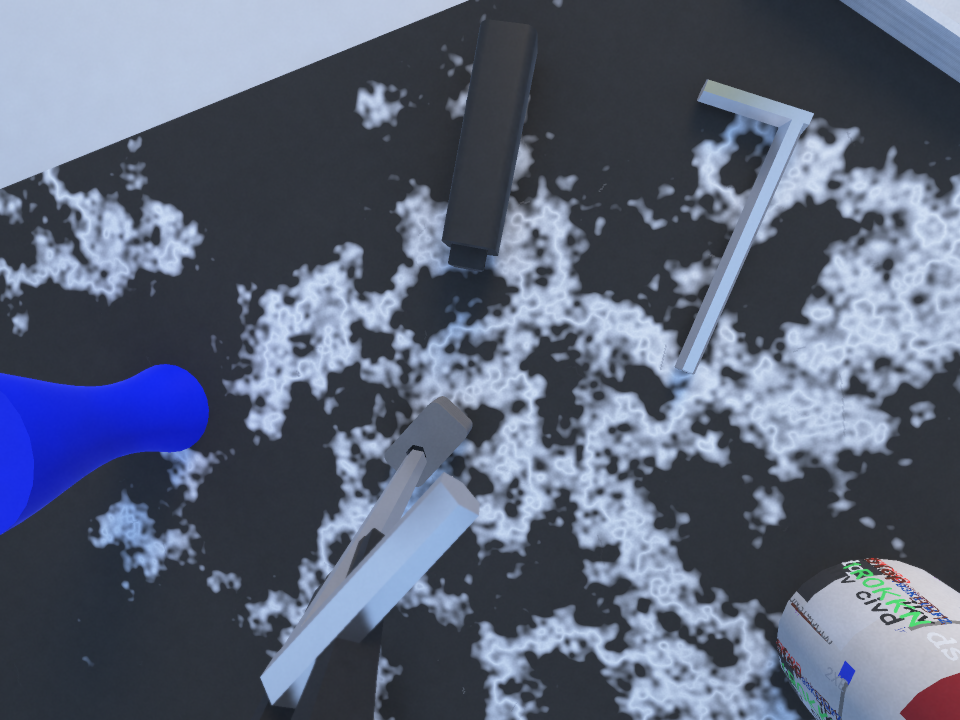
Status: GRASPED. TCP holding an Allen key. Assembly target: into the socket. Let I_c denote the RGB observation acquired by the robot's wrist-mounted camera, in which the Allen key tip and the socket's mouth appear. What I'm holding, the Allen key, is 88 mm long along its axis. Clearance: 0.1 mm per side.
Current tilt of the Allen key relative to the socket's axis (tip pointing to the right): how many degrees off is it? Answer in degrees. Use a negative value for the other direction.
-6

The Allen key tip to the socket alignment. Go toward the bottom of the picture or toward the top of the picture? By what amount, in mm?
1.5 mm down

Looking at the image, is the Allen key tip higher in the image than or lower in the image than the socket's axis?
higher

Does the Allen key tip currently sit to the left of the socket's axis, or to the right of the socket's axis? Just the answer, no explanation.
right

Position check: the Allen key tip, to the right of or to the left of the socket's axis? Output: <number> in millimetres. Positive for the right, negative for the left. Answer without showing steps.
2.9
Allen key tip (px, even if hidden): (416, 459)
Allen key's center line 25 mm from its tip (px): (400, 488)
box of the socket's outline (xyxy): [406, 445, 425, 464]
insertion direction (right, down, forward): [0.12, -0.08, 0.99]
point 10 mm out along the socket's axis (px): (407, 463)
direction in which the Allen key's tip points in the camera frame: [0.02, -0.08, 1.00]
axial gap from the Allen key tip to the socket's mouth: 9.8 mm
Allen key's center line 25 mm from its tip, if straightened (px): (390, 488)
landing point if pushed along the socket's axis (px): (424, 450)
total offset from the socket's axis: 3.2 mm
